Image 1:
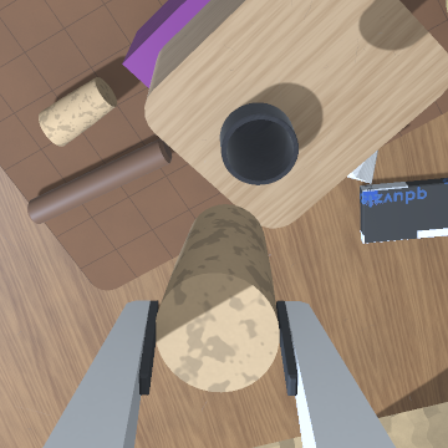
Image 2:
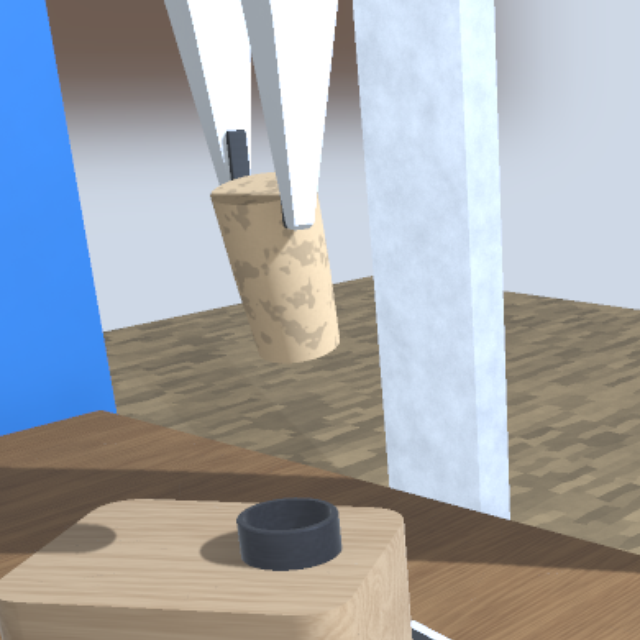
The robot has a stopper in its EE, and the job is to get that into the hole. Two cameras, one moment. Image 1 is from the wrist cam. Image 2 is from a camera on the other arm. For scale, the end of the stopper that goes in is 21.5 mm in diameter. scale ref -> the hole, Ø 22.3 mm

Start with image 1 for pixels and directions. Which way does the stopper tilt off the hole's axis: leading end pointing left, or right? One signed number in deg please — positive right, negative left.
+4
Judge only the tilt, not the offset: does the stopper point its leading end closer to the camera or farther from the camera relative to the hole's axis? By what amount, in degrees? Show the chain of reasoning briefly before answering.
If it were straight, the stopper would be seen about 35° from end-on
It's seen about 25° from end-on
Its tail end leans 35 - 25 = 10° closer to the camera, so its leading end points farther from the camera
Answer: 10° farther
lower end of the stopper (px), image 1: [226, 241]
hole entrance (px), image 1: [260, 150]
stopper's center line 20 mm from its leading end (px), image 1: [222, 283]
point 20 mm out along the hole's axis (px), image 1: [267, 181]
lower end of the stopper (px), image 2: [299, 345]
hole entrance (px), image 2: [287, 514]
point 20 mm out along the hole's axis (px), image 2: [279, 439]
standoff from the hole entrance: 45.8 mm
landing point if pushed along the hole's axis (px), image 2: [318, 527]
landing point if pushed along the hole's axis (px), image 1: [219, 156]
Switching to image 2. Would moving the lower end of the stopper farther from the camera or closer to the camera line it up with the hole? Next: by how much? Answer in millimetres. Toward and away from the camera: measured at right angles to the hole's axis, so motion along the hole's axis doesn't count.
11.4 mm farther
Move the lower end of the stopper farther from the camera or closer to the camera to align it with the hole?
farther
